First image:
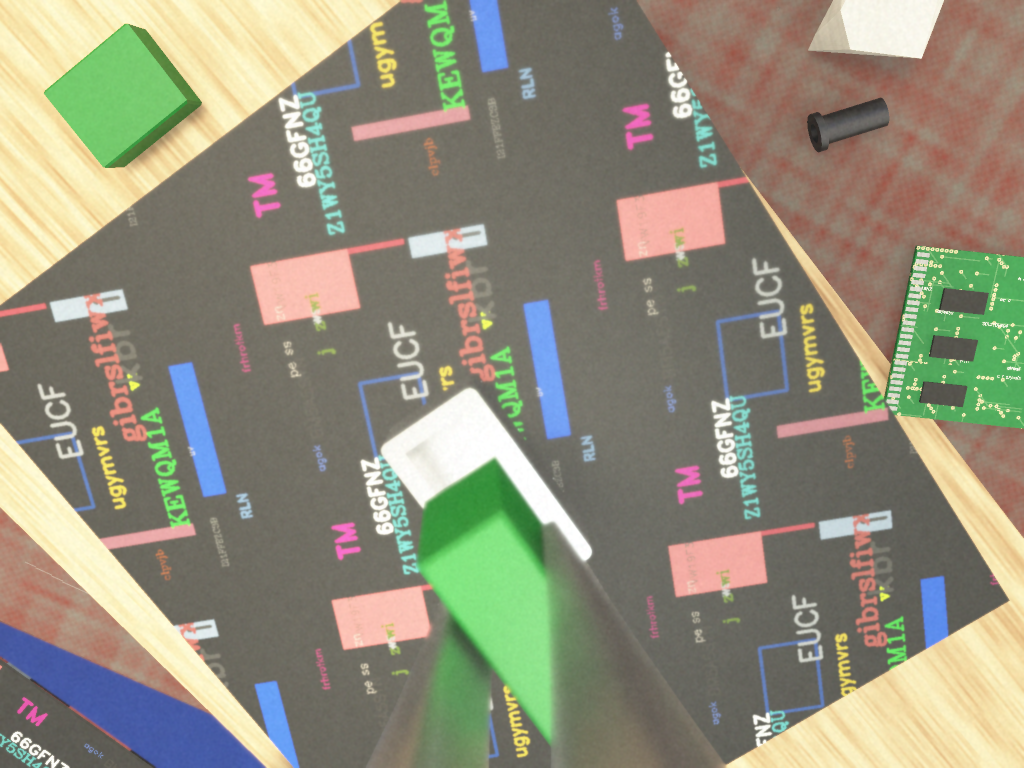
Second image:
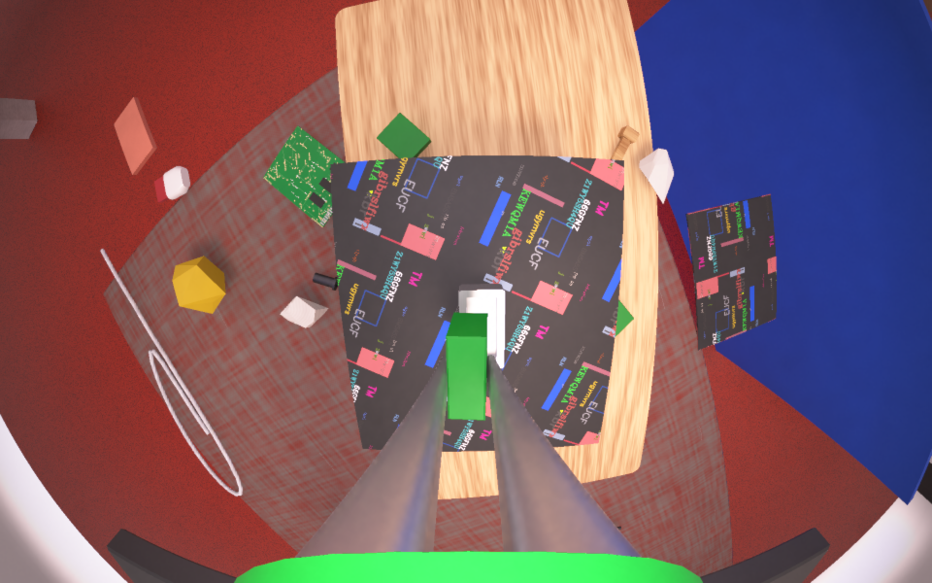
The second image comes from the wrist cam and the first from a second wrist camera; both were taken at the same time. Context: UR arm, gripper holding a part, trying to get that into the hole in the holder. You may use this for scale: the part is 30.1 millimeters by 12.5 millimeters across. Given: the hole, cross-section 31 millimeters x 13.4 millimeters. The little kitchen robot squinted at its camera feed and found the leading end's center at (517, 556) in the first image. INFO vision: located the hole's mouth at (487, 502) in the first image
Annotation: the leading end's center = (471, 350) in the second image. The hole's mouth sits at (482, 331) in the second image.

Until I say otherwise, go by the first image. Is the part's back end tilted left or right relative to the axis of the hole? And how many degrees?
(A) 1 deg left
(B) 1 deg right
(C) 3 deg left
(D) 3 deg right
D
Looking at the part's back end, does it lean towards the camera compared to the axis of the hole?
yes
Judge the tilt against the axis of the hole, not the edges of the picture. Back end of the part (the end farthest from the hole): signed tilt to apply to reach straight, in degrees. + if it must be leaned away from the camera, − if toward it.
2°
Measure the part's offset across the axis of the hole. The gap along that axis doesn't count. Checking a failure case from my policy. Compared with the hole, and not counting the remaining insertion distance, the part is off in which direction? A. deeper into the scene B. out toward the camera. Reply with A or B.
B
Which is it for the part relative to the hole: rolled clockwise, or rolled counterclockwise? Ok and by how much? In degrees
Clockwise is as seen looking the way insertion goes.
clockwise, 1 deg
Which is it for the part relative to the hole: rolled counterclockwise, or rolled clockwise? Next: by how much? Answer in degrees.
clockwise, 1 deg
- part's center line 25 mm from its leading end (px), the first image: (528, 634)
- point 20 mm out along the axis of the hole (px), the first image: (483, 548)
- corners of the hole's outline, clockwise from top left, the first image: (404, 453), (467, 411), (568, 549), (506, 588)
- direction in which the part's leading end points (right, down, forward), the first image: [-0.05, -0.20, 0.98]
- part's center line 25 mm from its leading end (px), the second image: (466, 381)
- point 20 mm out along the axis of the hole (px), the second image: (483, 348)
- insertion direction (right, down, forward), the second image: [0.00, -0.25, 0.97]
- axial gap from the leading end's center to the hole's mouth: 25.7 mm
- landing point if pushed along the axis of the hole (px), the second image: (470, 327)
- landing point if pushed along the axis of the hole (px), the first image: (517, 495)
